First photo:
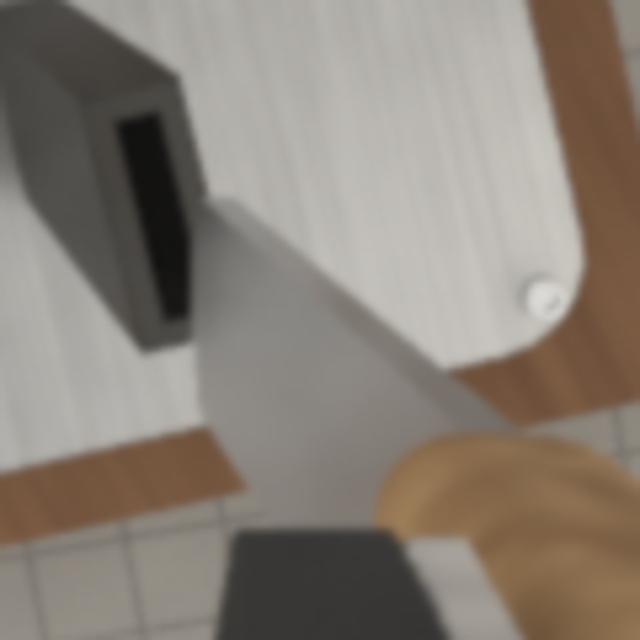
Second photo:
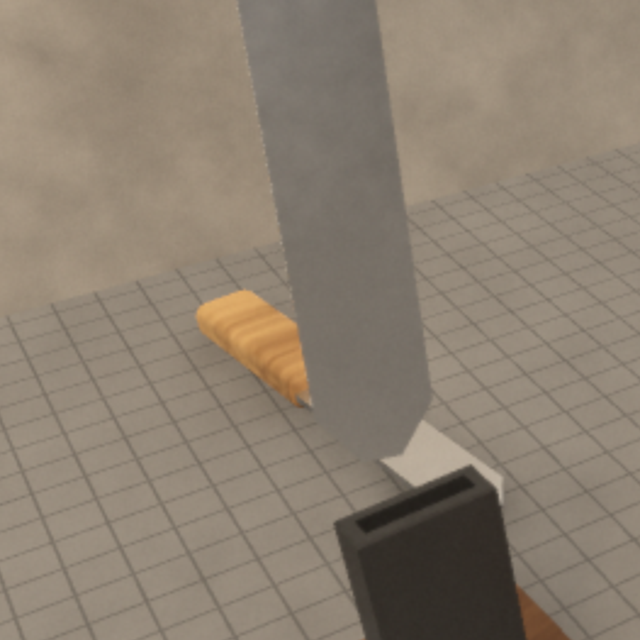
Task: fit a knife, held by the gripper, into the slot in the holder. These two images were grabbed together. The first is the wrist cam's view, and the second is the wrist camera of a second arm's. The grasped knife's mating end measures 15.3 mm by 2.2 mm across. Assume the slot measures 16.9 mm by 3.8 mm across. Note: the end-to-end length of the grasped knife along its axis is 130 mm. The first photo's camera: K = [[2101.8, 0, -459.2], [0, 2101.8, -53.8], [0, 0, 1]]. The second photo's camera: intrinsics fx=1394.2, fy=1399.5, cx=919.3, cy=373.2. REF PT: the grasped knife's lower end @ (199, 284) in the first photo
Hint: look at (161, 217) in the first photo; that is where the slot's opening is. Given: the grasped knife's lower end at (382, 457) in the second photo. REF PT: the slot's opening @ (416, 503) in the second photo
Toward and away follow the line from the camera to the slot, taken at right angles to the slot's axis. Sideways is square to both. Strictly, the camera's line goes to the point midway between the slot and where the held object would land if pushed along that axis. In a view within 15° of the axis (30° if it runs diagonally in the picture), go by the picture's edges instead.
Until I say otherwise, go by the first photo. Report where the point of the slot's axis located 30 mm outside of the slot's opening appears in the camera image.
(263, 317)
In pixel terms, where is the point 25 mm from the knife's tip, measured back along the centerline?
(261, 356)
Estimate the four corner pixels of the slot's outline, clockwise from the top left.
(112, 121), (160, 109), (210, 313), (163, 324)
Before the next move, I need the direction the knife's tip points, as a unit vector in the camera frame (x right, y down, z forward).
[0.15, -0.02, 0.99]
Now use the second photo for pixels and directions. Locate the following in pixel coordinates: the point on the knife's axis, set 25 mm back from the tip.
(355, 292)
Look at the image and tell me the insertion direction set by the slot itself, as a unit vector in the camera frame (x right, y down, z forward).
[0.00, 0.85, 0.53]
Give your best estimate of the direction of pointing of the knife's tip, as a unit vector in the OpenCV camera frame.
[-0.03, 0.90, 0.44]
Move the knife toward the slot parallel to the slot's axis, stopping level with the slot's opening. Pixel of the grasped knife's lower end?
(395, 511)
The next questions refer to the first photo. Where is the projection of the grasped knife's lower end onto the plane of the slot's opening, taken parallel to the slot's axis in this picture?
(170, 254)
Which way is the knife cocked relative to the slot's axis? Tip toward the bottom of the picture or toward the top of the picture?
down
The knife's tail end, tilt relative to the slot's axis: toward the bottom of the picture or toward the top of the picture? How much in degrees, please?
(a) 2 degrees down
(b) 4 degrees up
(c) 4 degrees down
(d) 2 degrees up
b
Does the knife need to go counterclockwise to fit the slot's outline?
Yes
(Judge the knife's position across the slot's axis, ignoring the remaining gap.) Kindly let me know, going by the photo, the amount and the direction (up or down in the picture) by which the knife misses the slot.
Down, 3 mm
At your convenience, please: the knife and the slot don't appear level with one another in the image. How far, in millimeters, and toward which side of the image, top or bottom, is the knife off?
Toward the bottom, 3 mm
